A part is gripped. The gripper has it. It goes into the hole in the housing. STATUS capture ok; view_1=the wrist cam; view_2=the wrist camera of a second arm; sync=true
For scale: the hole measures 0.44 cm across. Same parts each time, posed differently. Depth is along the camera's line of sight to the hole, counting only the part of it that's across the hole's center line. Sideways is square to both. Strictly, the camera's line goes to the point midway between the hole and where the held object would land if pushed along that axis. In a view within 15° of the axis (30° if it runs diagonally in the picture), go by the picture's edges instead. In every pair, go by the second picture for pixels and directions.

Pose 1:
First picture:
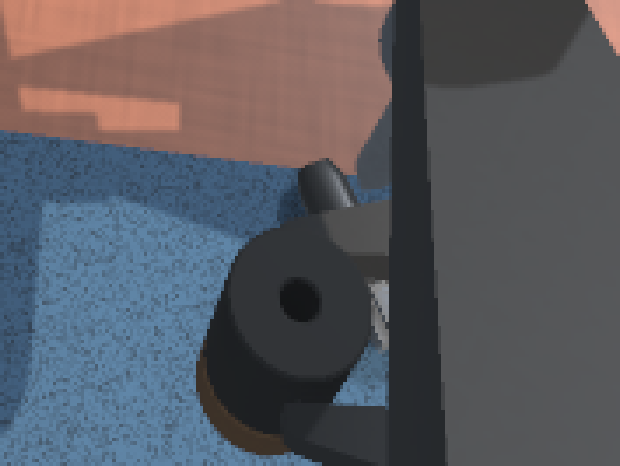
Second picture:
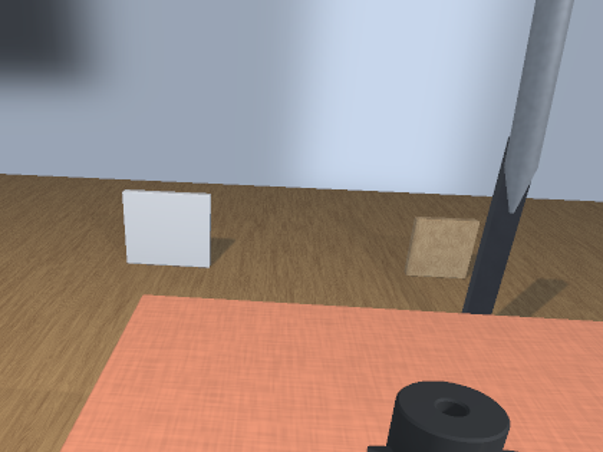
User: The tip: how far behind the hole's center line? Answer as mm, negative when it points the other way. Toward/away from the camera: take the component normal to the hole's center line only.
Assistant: -1
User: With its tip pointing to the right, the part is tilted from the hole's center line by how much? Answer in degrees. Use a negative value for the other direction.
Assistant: 3.3
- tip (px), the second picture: [511, 212]
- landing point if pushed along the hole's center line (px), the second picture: [458, 411]
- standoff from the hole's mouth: 30 mm

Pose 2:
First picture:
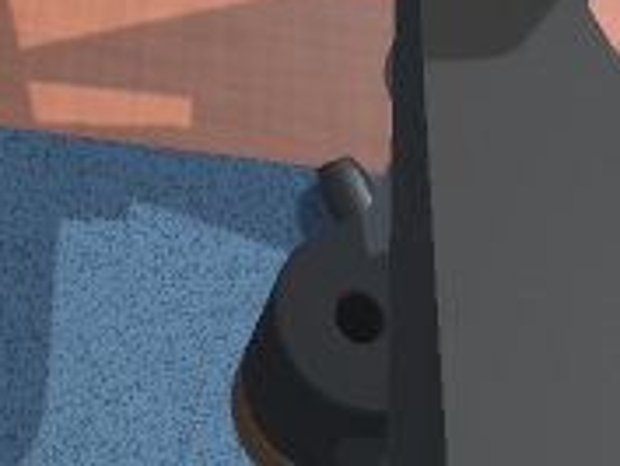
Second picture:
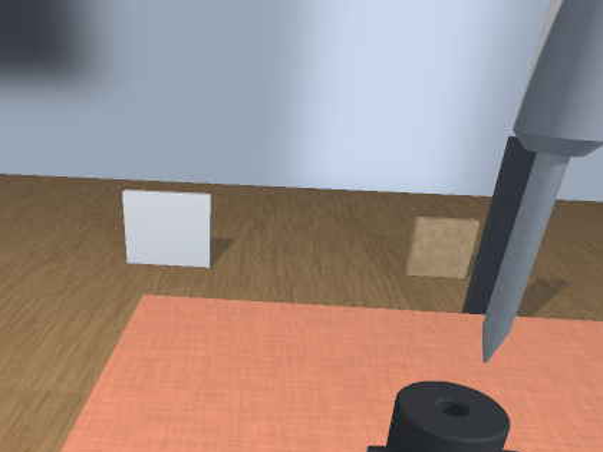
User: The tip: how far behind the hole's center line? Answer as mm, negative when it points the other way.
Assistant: 2
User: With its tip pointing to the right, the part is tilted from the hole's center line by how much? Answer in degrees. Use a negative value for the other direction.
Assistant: -2.2
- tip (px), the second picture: [484, 362]
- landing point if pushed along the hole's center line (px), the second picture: [472, 407]
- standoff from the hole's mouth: 8 mm

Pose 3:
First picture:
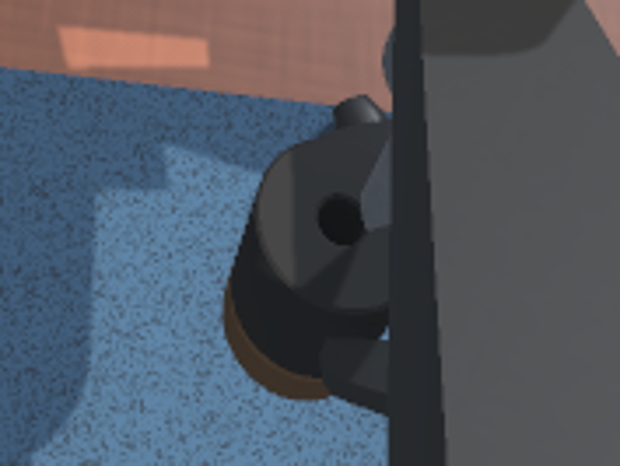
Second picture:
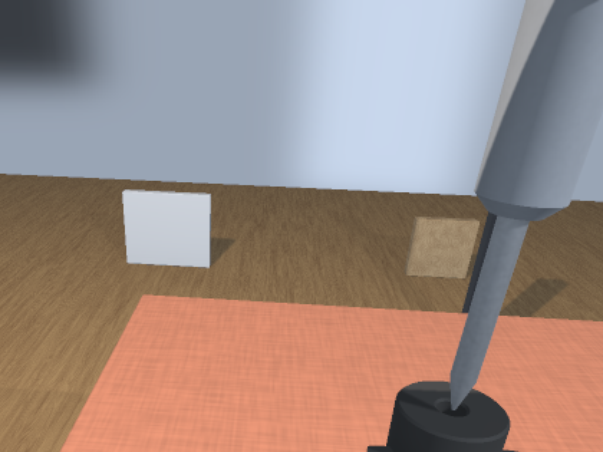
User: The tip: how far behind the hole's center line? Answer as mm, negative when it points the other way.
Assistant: -2
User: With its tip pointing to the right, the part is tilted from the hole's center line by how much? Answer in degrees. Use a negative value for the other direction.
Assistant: -2.1
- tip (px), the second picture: [453, 409]
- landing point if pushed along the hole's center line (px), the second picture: [451, 415]
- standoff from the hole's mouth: 1 mm

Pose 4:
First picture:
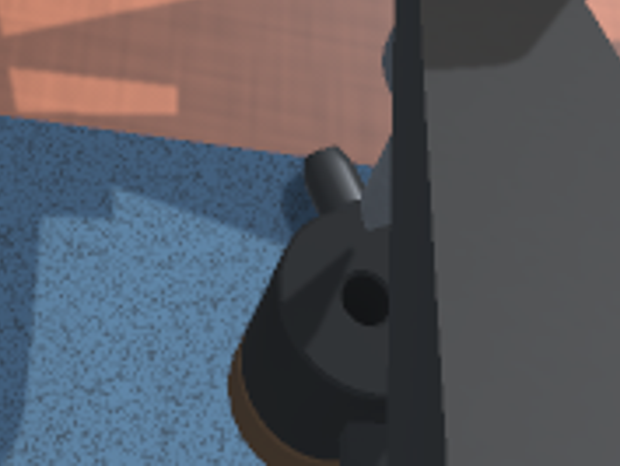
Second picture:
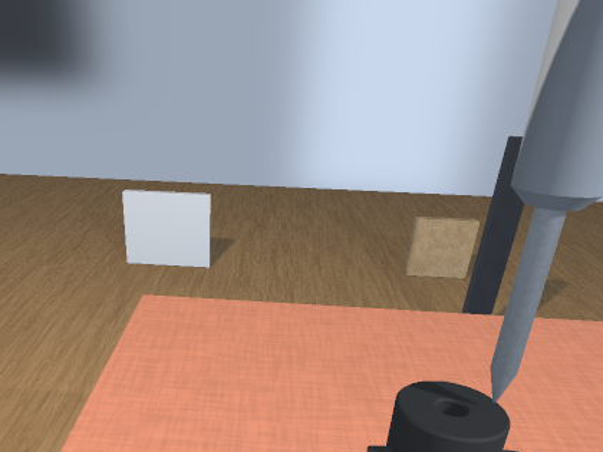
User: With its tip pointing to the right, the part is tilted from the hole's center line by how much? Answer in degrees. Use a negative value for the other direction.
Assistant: 0.4
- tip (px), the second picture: [494, 401]
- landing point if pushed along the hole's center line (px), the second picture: [492, 409]
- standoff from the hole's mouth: 1 mm
